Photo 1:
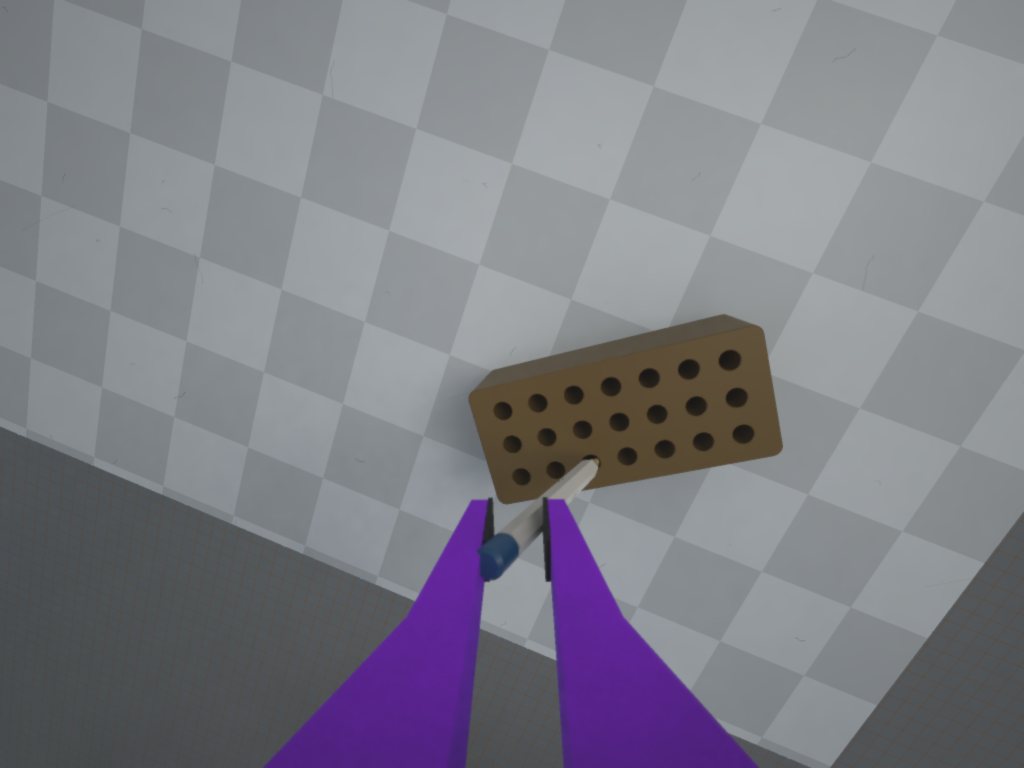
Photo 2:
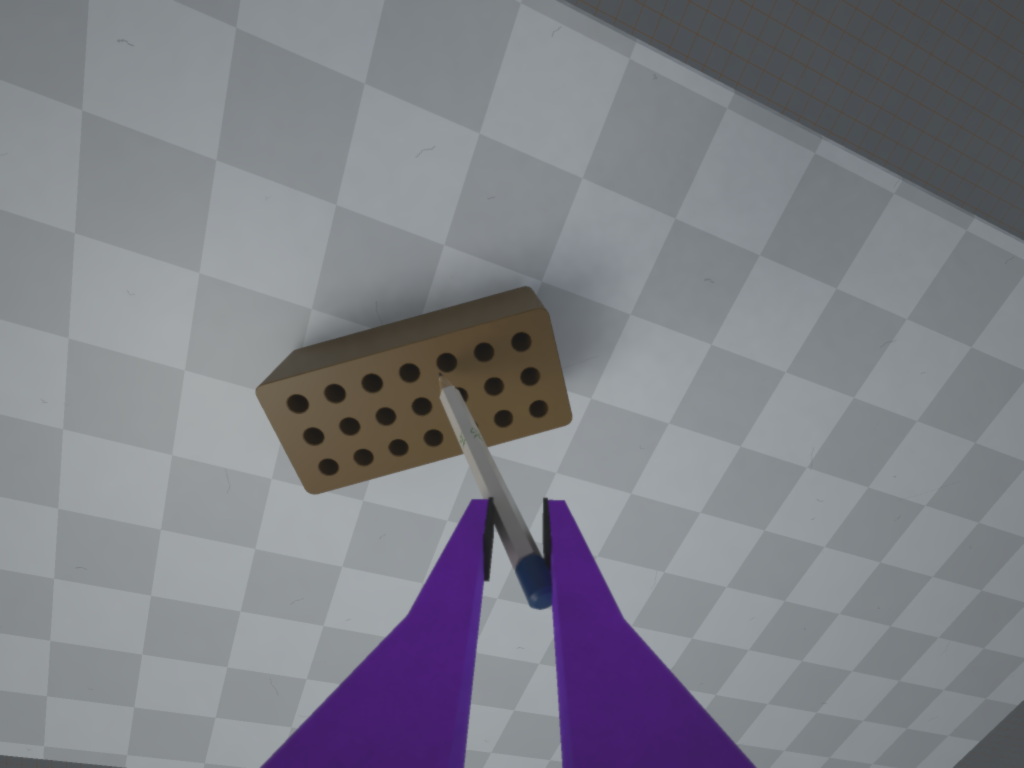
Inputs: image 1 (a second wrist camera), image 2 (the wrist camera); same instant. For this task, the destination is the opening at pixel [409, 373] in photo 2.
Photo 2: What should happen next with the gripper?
Swing the gripped pencil's tail end 16° to the left and 5° toward the viewer, pivoting on its leading end. Shift the gripped pencil 11.9 mm to the left and 3.3 mm away from the viewer. Then push it straight in.
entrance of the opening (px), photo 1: (627, 456)
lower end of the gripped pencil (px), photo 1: (598, 459)
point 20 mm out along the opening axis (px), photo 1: (631, 476)
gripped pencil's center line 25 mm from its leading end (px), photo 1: (583, 473)
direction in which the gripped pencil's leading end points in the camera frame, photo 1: [0.39, -0.08, 0.92]
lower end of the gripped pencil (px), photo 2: (439, 373)
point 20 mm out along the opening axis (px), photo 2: (404, 392)
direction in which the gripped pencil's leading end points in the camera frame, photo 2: [-0.34, -0.50, 0.80]
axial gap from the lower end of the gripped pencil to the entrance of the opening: 2.7 mm
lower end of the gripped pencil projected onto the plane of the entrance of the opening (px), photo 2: (439, 370)
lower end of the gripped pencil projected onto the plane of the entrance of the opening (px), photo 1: (598, 456)
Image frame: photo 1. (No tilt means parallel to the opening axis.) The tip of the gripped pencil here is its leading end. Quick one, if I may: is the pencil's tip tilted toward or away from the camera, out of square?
Away
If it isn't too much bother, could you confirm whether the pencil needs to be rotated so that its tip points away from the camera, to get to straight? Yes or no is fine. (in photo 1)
No
